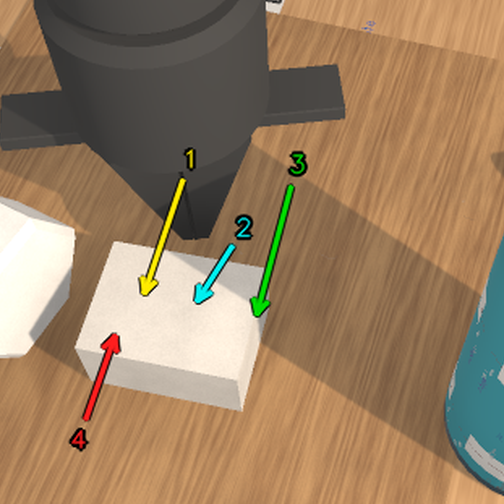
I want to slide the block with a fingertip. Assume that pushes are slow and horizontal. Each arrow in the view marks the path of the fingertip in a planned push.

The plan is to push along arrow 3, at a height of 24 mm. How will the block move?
It slides, and turns clockwise by about 25° (seen from above).
